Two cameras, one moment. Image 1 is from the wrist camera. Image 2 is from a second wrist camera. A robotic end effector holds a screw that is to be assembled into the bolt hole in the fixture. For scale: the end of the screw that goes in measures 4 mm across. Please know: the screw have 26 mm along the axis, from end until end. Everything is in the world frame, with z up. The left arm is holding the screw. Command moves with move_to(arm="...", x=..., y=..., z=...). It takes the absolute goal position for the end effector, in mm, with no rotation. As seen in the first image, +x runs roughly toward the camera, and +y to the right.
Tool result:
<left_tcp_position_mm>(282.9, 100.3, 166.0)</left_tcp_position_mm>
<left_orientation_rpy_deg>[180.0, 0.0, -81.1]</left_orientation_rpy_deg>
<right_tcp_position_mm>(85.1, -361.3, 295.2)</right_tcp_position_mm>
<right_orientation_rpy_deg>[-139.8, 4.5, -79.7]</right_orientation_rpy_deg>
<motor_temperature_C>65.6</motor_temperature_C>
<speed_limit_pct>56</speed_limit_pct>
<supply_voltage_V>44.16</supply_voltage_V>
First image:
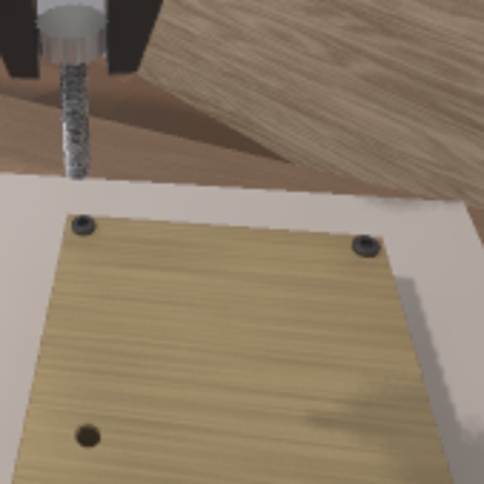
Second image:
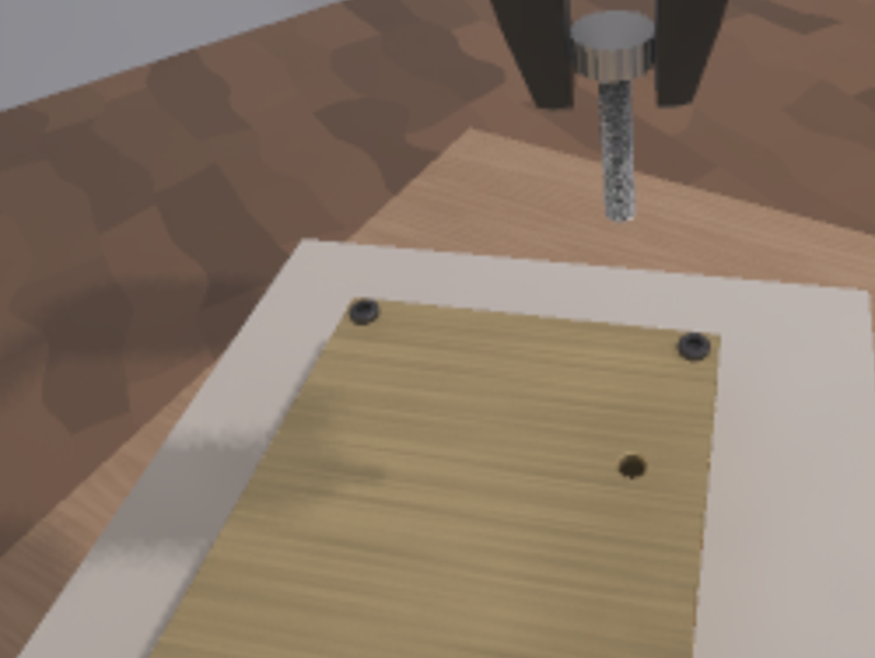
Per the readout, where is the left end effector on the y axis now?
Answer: 100.3
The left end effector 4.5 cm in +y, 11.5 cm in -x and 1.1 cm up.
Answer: move_to(arm="left", x=167.9, y=145.3, z=177.0)
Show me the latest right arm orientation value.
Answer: [-139.8, 4.5, -79.7]
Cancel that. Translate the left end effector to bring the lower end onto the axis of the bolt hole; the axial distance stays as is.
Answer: move_to(arm="left", x=289.7, y=101.3, z=166.0)
